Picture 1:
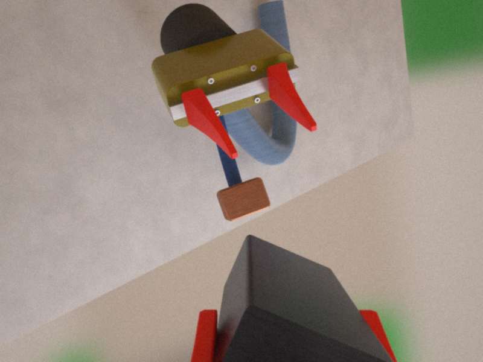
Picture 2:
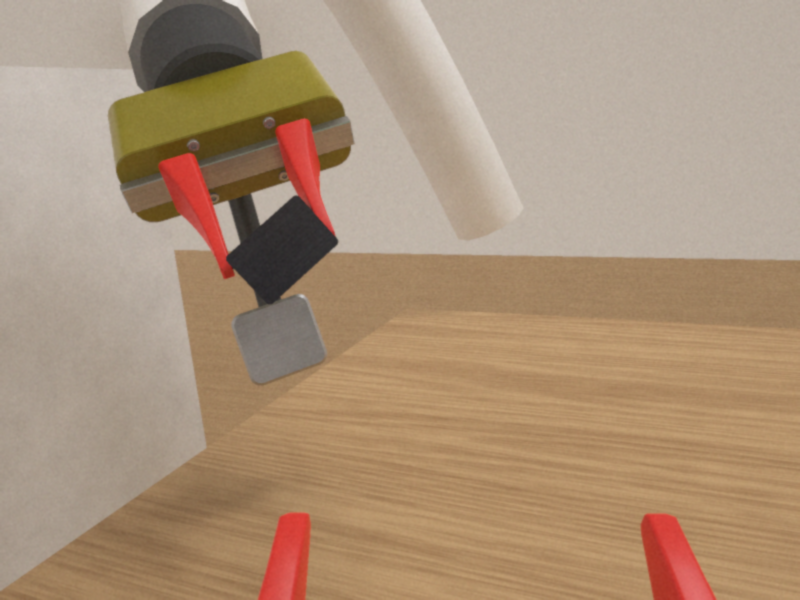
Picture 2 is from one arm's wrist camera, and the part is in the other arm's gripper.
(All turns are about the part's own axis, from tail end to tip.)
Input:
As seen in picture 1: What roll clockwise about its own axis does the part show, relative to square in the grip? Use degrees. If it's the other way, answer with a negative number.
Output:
23
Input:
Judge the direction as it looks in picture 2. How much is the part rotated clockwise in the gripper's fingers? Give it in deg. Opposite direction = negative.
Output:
-23
